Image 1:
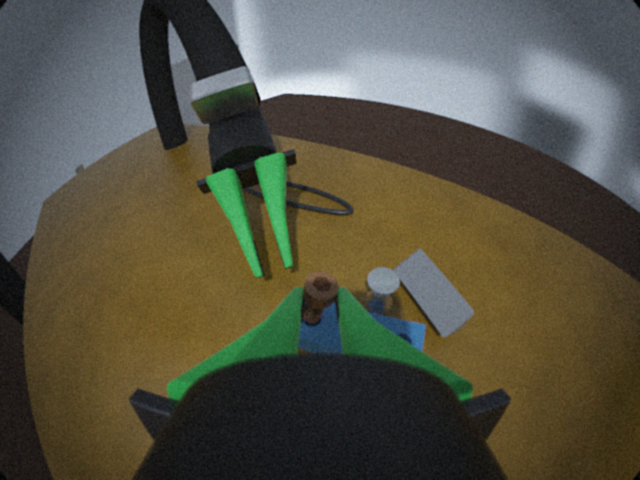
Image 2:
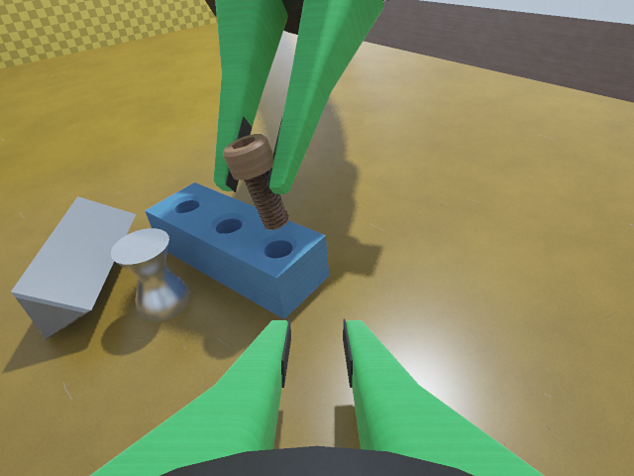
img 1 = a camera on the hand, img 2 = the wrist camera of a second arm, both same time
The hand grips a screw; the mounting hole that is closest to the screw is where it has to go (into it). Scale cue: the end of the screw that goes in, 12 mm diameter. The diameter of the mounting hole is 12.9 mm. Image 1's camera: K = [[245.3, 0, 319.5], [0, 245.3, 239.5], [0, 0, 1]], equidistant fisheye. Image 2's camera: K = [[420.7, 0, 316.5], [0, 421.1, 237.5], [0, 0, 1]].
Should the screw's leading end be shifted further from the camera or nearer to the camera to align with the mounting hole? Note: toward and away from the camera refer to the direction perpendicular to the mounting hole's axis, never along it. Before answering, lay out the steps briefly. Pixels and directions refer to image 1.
Image 1: tip at (311, 315), mounting hole at (312, 317)
Image 2: tip at (277, 222), mounting hole at (277, 245)
Let g be the gap along the axis, d the offset away from image 1's camera, and s the offset to the right in image 1
s ≈ -0.1 mm
In image 1 it looks 1.1 mm out along the axis: 0.47 g + 0.88 d = 1.1
In image 2 it looks 9.9 mm out along the axis: 0.79 g - 0.58 d + 0.19 s = 9.9
Solving: g = 9.7 mm, d = -3.9 mm
So: further
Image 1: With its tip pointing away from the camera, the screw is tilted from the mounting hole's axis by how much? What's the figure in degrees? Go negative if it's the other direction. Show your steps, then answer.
Tip at (311, 315)
30 mm back along its center line: (319, 291)
If it were straight, that would be at (307, 290)
The difference has a component of 2.3 px nearer to the camera
At about 1.46 px/mm, that's 2.3 / 1.46 = 1.6 mm
Its rear end leans asin(1.6 / 30) = 3° that way, so its tip points further from the camera
So: 3
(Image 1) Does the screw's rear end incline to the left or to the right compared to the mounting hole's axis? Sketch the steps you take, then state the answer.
Tip at (311, 315)
30 mm back along its center line: (319, 291)
If it were straight, that would be at (307, 290)
The difference has a component of 12.0 px to the right
At about 1.78 px/mm, that's 12.0 / 1.78 = 6.7 mm
Its rear end leans asin(6.7 / 30) = 13° that way, so its tip points to the left
So: right
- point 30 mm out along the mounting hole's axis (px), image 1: (308, 294)
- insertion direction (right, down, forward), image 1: [0.06, 0.71, 0.70]
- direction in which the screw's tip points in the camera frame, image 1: [-0.18, 0.70, 0.70]
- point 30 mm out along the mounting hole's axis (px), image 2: (267, 187)
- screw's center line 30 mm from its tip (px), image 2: (251, 161)
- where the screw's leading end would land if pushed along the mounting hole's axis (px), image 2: (279, 240)
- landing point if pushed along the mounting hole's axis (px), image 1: (312, 322)
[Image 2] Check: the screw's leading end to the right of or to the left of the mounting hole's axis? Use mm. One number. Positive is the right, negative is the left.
1.3
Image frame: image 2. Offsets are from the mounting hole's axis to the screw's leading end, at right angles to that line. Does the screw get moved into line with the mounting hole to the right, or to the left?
left
